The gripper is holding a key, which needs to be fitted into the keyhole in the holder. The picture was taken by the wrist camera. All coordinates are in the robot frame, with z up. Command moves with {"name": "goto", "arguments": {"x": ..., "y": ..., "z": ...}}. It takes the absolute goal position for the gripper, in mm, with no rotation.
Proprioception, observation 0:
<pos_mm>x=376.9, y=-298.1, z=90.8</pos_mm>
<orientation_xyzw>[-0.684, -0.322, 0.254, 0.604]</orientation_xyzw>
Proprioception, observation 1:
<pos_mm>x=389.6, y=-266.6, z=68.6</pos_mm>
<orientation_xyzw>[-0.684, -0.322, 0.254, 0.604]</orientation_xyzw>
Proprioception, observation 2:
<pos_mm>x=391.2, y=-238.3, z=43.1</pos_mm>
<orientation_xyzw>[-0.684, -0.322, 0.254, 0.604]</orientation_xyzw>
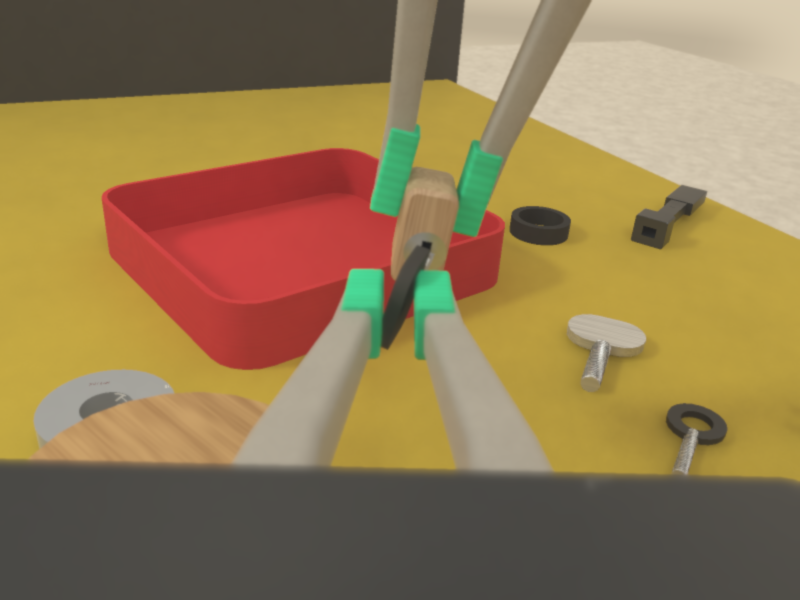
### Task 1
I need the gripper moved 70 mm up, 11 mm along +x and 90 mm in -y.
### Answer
{"name": "goto", "arguments": {"x": 402.2, "y": -328.3, "z": 113.1}}

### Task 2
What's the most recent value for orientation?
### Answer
[-0.684, -0.322, 0.254, 0.604]
